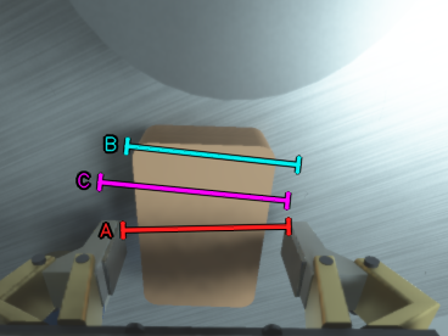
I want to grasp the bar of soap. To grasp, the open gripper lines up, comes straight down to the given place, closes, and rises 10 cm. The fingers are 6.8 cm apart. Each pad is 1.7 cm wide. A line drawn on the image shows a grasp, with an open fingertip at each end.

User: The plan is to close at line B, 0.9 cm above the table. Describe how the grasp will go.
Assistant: It's held firmly, and lifts cleanly.
